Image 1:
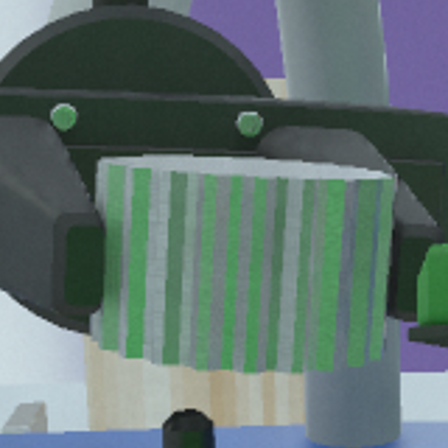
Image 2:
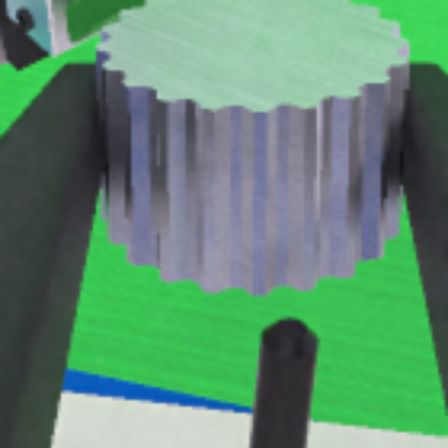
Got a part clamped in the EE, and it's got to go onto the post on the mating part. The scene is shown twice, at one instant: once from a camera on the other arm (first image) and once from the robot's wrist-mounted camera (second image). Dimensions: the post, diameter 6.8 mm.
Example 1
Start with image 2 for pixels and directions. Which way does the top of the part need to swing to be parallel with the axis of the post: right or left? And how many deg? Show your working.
Bottom at (251, 206)
20 mm back along its center line: (252, 51)
If it were straight, that would be at (267, 52)
The difference has a component of 15.0 px left
At about 8.7 px/mm, that's 15.0 / 8.7 = 1.7 mm
Its top leans asin(1.7 / 20) = 5° that way, so its bottom points right
So: 5° right
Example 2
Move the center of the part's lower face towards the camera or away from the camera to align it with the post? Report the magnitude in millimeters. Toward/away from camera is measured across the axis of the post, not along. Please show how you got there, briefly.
Image 2: bottom at (251, 206), post at (291, 327)
Image 1: bottom at (237, 342), post at (187, 412)
Let g be the gap along the axis, d the offset away from image 2's camera, and s the offset to the right in image 2
s ≈ -6.1 mm
In image 2 it looks 12.8 mm out along the axis: 0.82 g + 0.58 d + 0.01 s = 12.8
In image 1 it looks 8.3 mm out along the axis: 0.97 g - 0.25 d - 0.01 s = 8.3
Solving: g = 10.4 mm, d = 7.5 mm
So: 7.5 mm towards
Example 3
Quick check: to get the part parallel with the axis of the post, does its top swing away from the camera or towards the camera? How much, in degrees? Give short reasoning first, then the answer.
If it were straight, the part would be seen about 59° from end-on
It's seen about 59° from end-on
Its top leans 59 - 59 = 0°
So: 0°
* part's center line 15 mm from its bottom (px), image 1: (244, 220)
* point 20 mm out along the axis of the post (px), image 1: (180, 258)
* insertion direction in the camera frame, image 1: [0.02, 0.95, 0.32]
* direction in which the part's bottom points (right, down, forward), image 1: [-0.06, 0.95, 0.30]
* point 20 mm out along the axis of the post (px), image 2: (308, 172)
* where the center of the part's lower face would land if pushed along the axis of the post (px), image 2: (243, 283)
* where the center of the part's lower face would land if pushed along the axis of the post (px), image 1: (240, 425)
